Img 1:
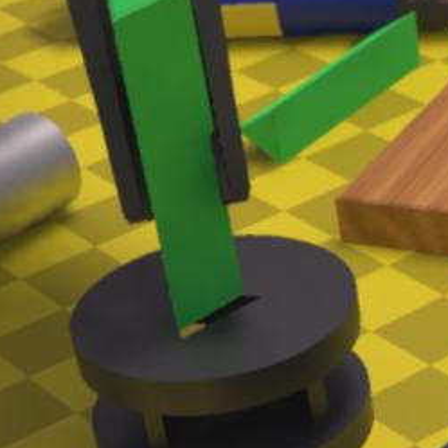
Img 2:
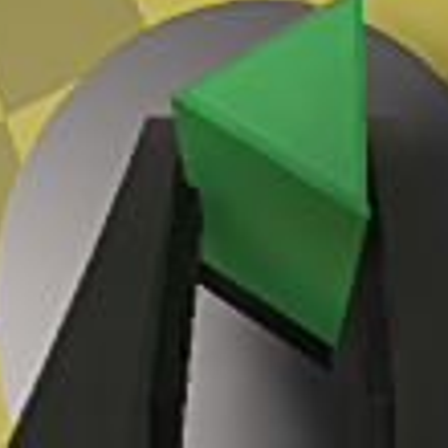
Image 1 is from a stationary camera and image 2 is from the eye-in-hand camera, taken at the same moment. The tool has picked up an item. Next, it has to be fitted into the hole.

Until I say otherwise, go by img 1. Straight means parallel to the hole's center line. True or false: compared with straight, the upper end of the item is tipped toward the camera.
True

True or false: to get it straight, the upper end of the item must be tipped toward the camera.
False

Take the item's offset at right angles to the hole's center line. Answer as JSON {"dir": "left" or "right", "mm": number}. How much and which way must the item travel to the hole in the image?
{"dir": "right", "mm": 1.2}

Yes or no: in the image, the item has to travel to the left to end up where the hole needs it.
No
